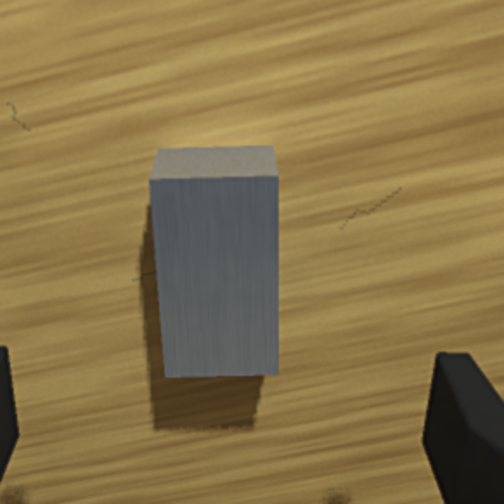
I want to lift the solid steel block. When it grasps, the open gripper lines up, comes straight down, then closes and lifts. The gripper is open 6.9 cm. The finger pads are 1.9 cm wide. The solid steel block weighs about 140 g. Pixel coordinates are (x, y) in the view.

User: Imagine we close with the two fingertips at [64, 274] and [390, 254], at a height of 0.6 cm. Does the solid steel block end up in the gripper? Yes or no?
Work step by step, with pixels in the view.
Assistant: Way in: clear.
The fingers overlap it by 1.1 cm from their tips.
Width at the pads: 2.3 cm
Once gripped, the pads press on it head-on.
Weight: about 140 g
Center of mass: [218, 262], 0.2 cm horizontally from the middle of where it's gripped
The pads can hold that.
Answer: Yes
